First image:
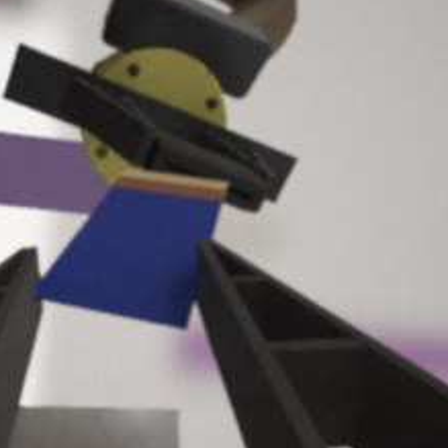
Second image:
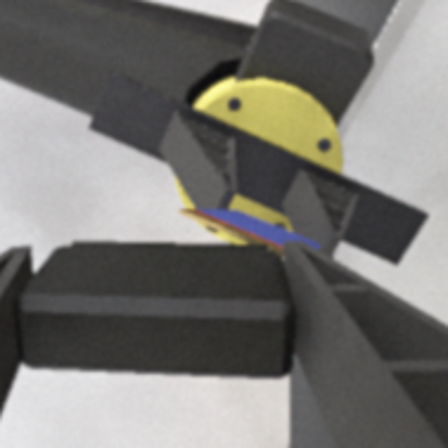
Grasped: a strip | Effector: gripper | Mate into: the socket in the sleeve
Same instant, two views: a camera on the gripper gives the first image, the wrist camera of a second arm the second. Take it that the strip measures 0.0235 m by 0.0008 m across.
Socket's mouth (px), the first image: [208, 181]
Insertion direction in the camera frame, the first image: [-0.02, -0.33, 0.94]
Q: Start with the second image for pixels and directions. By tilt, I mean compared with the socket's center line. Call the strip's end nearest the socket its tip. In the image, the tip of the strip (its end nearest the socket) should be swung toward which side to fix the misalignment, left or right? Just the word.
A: right
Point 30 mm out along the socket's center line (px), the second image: [181, 208]
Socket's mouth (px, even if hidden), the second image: [168, 264]
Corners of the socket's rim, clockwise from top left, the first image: [166, 161], [251, 195], [249, 200], [164, 166]
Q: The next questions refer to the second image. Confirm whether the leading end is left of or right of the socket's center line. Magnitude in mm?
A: Right, 11 mm
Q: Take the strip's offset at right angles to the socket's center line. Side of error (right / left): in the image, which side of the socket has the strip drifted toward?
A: Right
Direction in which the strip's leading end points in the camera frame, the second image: [-0.31, 0.06, -0.95]
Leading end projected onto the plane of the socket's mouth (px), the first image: [168, 165]
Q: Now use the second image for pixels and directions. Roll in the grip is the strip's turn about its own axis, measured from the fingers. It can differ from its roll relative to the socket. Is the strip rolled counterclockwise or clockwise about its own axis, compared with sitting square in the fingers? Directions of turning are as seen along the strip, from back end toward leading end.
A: Clockwise
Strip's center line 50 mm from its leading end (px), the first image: [105, 309]
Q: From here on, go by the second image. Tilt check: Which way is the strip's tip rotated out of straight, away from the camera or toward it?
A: The tip is rotated 15° toward the camera.
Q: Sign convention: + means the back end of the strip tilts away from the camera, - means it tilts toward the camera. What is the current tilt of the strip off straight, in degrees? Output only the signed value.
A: +15
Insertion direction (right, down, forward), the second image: [-0.10, 0.34, -0.94]
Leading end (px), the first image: [175, 177]
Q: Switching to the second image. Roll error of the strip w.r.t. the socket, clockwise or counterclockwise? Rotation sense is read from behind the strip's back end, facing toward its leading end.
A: Counterclockwise
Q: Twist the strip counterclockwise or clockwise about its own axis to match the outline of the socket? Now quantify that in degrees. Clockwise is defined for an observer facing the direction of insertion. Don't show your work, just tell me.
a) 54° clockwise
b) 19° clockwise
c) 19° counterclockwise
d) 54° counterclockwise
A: b
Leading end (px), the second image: [239, 236]
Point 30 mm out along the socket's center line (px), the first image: [236, 215]
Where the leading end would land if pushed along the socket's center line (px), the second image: [241, 266]
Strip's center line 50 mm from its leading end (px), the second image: [276, 227]
